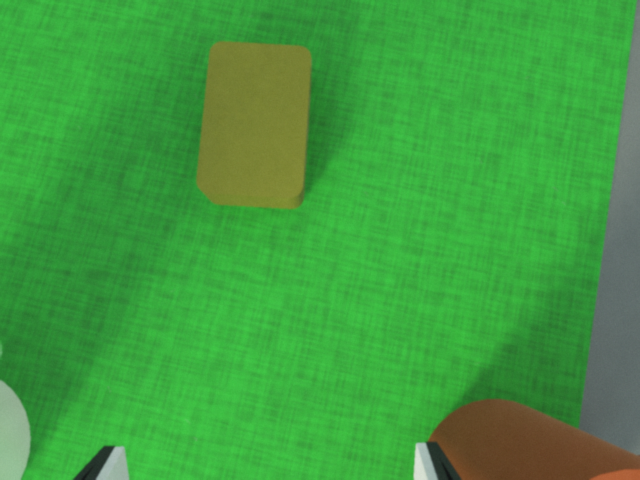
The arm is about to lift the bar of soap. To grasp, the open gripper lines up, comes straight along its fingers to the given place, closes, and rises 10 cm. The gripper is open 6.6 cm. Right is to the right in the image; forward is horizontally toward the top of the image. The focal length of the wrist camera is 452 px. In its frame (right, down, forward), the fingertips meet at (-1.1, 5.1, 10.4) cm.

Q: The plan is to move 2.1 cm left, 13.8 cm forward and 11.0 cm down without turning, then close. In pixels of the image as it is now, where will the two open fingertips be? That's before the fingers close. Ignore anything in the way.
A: (190, 108) and (318, 108)

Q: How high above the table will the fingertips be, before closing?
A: 2.0 cm

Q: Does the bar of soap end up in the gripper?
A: Yes.

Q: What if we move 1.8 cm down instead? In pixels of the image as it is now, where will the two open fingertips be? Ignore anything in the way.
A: (154, 441) and (400, 438)
